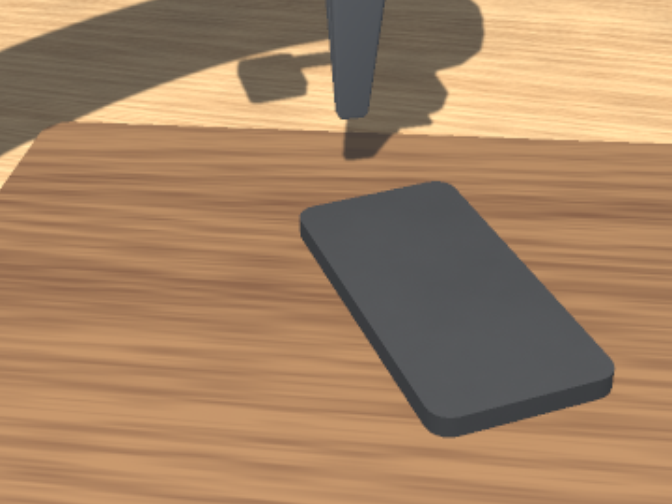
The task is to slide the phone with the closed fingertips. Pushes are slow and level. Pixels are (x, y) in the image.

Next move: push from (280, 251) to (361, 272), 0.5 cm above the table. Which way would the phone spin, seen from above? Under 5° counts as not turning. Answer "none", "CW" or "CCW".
CW
